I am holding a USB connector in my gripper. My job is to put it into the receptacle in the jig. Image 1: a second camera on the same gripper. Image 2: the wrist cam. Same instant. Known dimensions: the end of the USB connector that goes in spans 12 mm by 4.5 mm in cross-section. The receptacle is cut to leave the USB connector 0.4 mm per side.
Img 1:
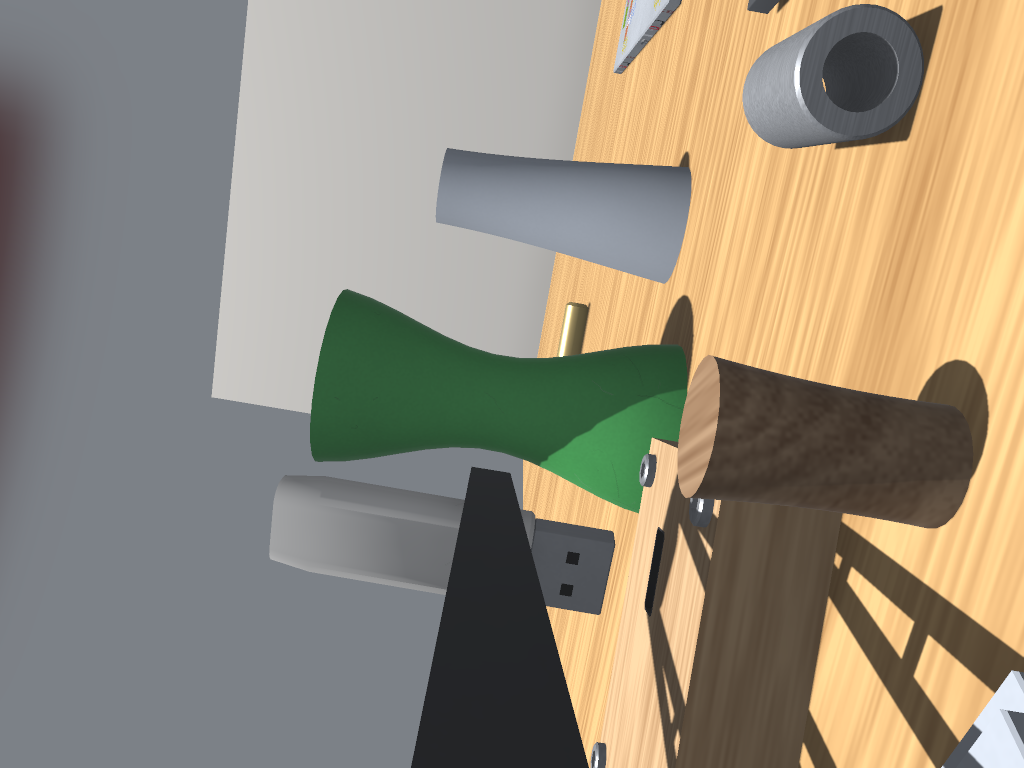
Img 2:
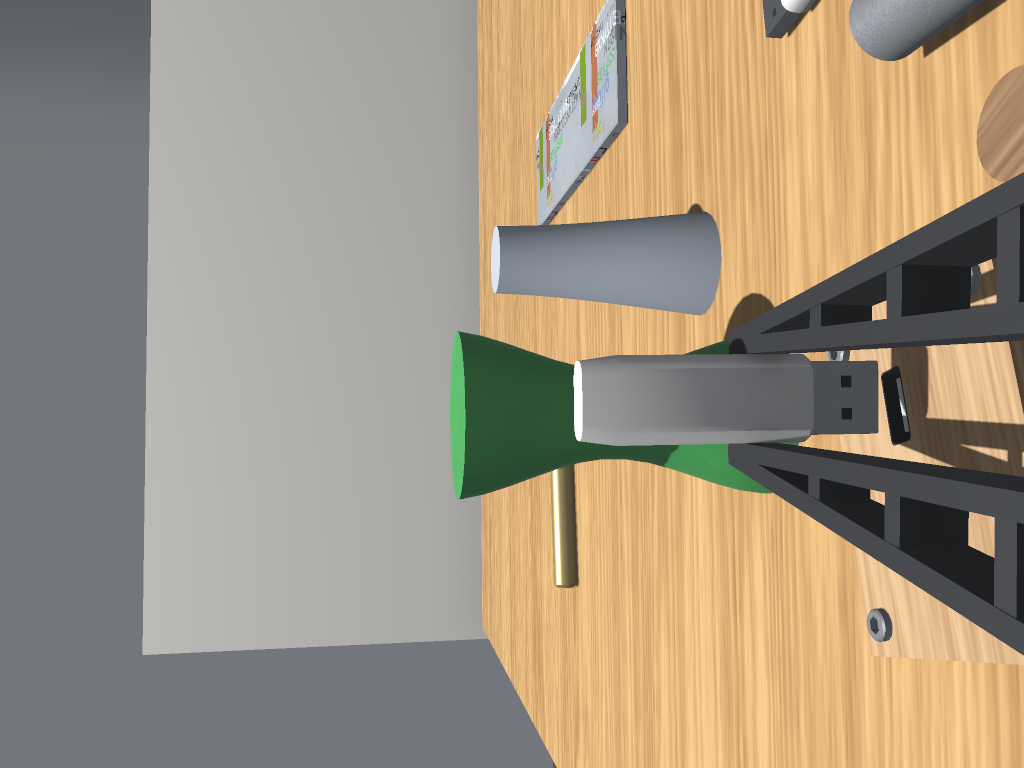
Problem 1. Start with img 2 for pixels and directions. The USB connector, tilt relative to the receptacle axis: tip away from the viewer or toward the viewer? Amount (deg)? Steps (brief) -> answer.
If it were straight, the USB connector would be seen about 58° from end-on
It's seen about 60° from end-on
Its tail end leans 60 - 58 = 2° away from the viewer, so its tip points toward the viewer
=> Toward, 2°
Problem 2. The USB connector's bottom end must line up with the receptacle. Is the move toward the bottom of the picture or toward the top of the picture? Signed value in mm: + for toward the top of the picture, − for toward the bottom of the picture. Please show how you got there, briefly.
Tip at [871, 396], receptacle at [895, 405]
Gap along the axis ≈ 8.5 mm
Pushed straight in, it lands at [918, 396]
Its miss has a component of 9.0 px toward the top of the picture
Scale that way ≈ 5.82 px/mm
Offset = 9.0 / 5.82 = 1.5 mm
=> -1.5
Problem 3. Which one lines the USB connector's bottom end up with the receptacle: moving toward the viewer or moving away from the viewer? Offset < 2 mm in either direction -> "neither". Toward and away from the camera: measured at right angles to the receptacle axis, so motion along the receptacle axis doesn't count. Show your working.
Img 2: tip at [871, 396], receptacle at [895, 405]
Img 1: tip at [607, 573], receptacle at [654, 571]
Let g be the gap along the axis, d the offset away from img 2's camera, and s the offset downward in img 2
s ≈ -1.5 mm
In img 2 it looks 3.6 mm out along the axis: 0.84 g + 0.54 d = 3.6
In img 1 it looks 6.8 mm out along the axis: 0.98 g + 0.2 d + 0.09 s = 6.8
Solving: g = 8.4 mm, d = -6.4 mm
=> Away
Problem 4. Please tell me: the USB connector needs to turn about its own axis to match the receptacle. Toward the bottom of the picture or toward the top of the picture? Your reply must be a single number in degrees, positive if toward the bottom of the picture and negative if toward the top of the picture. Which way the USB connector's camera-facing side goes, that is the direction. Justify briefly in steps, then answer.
Across its tip, its midline runs from [871, 360] to [872, 432]
Matched to the receptacle, that would run from [866, 362] to [877, 432]
So it's rolled about 16° toward the bottom of the picture
=> -16
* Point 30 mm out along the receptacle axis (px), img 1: [466, 540]
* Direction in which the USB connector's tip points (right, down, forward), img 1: [0.99, 0.17, -0.01]
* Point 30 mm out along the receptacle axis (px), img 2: [733, 406]
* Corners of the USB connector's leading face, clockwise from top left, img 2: [864, 361], [879, 360], [879, 433], [865, 432]
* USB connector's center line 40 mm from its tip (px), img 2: [637, 400]
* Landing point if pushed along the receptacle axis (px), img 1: [662, 582]
